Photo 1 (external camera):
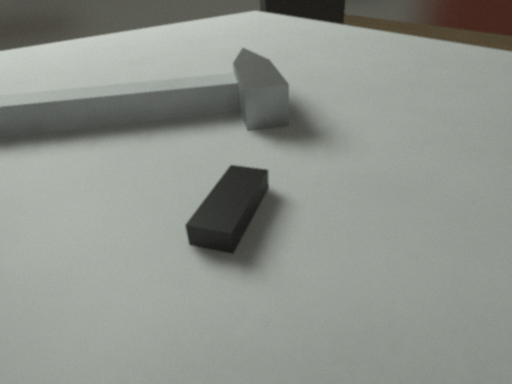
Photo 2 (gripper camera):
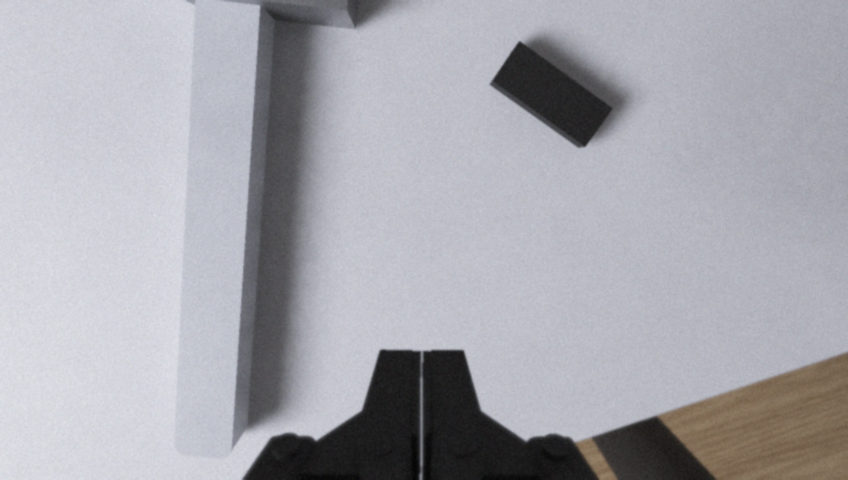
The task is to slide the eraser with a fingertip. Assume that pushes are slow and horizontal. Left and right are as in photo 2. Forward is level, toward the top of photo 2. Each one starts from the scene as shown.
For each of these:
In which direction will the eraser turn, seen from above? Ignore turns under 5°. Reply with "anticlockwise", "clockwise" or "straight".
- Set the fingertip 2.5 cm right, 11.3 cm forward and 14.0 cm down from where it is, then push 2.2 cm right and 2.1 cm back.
straight
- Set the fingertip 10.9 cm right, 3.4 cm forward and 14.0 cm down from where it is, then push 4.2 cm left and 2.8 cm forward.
clockwise
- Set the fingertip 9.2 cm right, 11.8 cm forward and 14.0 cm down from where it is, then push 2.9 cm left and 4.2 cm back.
clockwise
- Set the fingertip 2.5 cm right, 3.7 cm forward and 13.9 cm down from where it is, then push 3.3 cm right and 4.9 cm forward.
clockwise
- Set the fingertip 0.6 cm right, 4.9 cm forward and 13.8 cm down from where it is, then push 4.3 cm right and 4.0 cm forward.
clockwise
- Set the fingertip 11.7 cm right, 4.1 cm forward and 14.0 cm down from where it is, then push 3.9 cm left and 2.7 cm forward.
straight
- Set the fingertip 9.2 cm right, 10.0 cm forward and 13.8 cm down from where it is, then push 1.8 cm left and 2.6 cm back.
clockwise
